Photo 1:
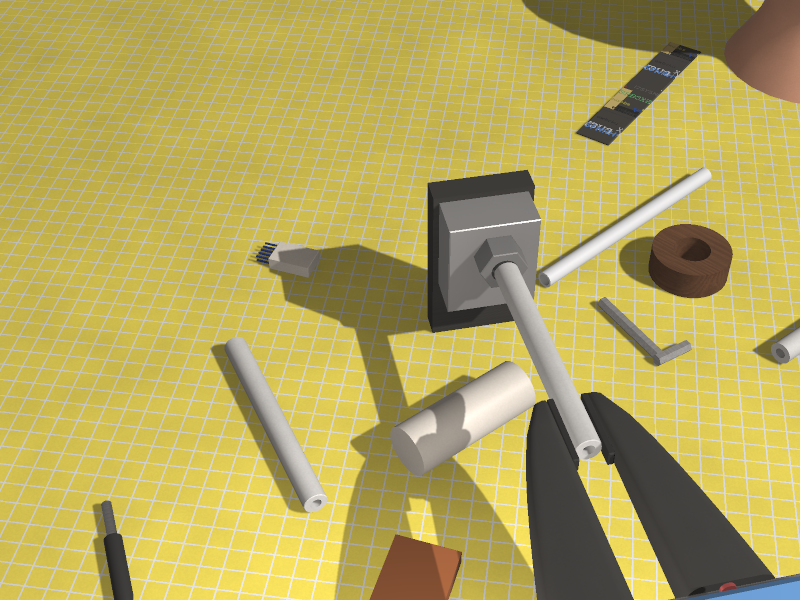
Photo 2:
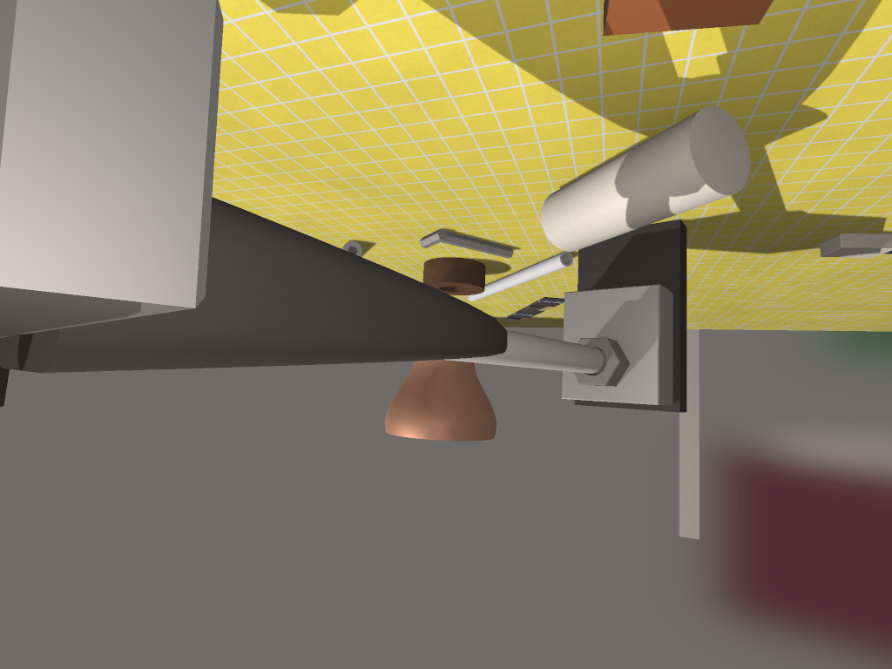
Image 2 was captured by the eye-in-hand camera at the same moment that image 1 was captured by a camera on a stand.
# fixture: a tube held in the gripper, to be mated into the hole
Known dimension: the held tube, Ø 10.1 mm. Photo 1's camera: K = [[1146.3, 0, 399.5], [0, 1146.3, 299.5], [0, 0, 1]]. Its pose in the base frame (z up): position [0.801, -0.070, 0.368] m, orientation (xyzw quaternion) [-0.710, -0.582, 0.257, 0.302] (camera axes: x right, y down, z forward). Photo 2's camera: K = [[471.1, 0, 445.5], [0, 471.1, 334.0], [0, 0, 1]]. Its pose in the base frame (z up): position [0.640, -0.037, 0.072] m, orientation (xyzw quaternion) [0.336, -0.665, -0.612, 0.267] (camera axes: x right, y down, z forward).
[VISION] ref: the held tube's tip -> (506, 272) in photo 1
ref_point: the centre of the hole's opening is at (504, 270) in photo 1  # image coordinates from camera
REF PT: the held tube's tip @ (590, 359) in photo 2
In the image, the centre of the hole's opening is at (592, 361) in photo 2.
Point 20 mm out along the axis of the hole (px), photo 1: (517, 304)
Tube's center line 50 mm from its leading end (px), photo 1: (545, 357)
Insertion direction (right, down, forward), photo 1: [-0.19, -0.67, 0.72]
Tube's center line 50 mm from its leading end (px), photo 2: (516, 349)
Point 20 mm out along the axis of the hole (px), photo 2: (569, 356)
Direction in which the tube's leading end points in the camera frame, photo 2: [0.66, 0.10, 0.74]
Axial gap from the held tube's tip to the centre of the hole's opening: 0.4 mm
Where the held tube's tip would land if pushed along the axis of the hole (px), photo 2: (590, 359)
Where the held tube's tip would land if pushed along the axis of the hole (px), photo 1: (506, 271)

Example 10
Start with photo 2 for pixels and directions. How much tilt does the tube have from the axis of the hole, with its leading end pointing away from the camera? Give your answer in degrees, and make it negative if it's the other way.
-2

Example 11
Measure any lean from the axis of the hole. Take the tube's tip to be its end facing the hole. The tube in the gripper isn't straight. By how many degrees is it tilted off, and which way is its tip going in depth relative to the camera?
2°, tip toward the camera

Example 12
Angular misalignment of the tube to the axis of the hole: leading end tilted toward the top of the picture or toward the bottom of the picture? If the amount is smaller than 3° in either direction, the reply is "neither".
neither

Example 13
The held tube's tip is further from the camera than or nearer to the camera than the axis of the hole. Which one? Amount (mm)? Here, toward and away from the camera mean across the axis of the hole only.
Further, 0.7 mm

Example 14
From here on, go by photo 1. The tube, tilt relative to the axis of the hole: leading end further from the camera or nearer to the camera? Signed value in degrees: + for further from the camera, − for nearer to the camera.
0

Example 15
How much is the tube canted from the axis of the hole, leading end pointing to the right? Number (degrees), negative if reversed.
-2
